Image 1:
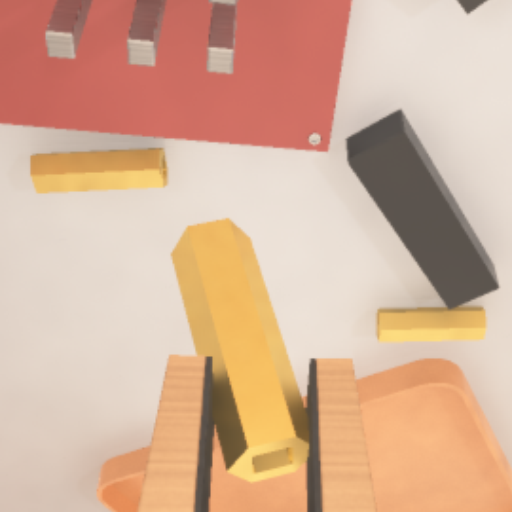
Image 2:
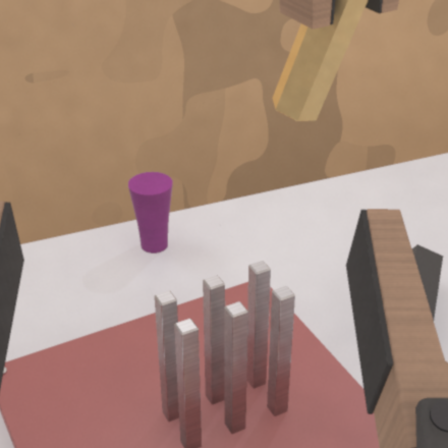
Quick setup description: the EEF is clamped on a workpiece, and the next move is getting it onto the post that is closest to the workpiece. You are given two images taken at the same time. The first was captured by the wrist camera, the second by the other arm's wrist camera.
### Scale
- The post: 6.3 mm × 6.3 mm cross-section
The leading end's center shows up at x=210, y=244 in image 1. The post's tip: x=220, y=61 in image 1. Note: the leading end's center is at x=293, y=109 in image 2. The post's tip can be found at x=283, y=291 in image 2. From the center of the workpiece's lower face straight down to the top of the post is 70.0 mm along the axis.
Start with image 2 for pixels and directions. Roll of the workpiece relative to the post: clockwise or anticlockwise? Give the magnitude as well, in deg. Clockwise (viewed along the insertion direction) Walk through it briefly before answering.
Across its leading end, its midline runs from x=281, y=98 to x=306, y=121
Matched to the post, that would run from x=283, y=98 to x=304, y=121
So it's rolled about 7° anticlockwise
=> Anticlockwise, 7°
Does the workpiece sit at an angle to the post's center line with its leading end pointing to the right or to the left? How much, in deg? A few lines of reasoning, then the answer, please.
Leading end at x=293, y=109
30 mm back along its center line: x=331, y=18
If it were straight, that would be at x=299, y=13
The difference has a component of 32.5 px to the right
At about 3.54 px/mm, that's 32.5 / 3.54 = 9.2 mm
Its back end leans asin(9.2 / 30) = 18° that way, so its leading end points to the left
=> Left, 18°
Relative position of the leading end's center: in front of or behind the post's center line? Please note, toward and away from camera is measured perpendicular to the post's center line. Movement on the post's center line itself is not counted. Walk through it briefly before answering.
Image 2: leading end at x=293, y=109, post at x=283, y=291
Image 1: leading end at x=210, y=244, post at x=220, y=61
Let g be the gap along the axis, d the offset away from image 2's camera, and s the offset to the right in image 2
s ≈ 0.2 mm
In image 2 it looks 55.6 mm out along the axis: 0.78 g + 0.63 d = 55.6
In image 1 it looks 32.0 mm out along the axis: 0.48 g - 0.76 d + 0.44 s = 32.0
Solving: g = 69.7 mm, d = 2.0 mm
=> Behind
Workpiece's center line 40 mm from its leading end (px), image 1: x=263, y=426
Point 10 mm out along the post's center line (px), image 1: x=218, y=83
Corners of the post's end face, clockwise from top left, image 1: x=209, y=50, x=231, y=52, x=230, y=73, x=208, y=71
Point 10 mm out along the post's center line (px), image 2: x=284, y=269
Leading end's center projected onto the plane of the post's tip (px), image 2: x=284, y=288
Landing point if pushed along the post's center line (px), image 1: x=225, y=56
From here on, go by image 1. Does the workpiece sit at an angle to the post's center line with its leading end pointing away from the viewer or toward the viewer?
Toward
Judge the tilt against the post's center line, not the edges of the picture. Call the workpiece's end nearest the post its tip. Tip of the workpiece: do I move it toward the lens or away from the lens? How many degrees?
Away from the lens, 8°
